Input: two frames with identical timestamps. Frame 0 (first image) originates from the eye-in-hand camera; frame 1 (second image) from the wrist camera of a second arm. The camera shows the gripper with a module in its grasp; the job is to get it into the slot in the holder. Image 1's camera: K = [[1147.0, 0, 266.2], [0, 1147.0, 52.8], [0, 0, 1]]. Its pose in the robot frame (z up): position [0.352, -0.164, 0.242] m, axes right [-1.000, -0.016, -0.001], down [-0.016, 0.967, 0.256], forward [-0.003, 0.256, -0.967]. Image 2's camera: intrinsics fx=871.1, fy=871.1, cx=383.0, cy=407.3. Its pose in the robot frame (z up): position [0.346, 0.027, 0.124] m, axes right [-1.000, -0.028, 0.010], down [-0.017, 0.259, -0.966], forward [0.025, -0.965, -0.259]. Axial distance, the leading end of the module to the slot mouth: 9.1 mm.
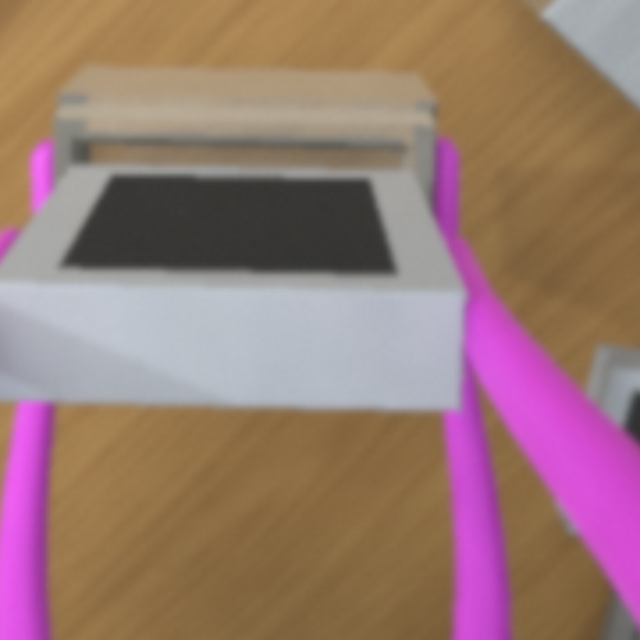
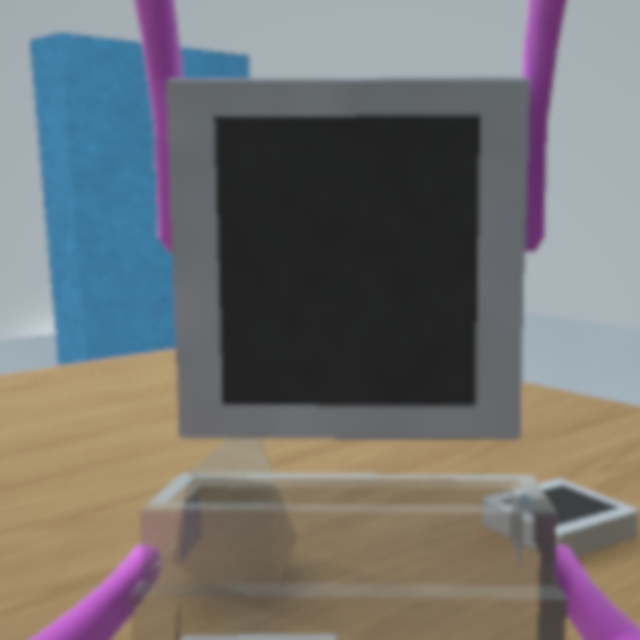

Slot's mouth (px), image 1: [243, 193]
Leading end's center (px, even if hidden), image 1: [241, 210]
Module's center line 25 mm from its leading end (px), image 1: [234, 267]
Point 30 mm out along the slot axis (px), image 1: [235, 257]
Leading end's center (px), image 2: [351, 432]
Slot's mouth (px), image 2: [351, 490]
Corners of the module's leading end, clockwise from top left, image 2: [182, 438], [202, 424], [507, 425], [517, 440]
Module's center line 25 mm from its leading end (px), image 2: [350, 264]
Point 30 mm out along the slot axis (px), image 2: [350, 292]
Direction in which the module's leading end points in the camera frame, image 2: [0.00, 0.99, 0.15]
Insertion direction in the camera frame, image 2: [0.00, 0.99, 0.15]
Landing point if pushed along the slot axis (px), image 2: [351, 490]
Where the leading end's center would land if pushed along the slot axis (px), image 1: [243, 193]
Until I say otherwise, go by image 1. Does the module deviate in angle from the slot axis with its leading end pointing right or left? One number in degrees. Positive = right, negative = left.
0.0
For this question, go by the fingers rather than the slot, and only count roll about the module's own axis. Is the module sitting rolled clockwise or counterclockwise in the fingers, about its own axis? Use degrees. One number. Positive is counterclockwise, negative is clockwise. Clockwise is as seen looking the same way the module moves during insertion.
0.0
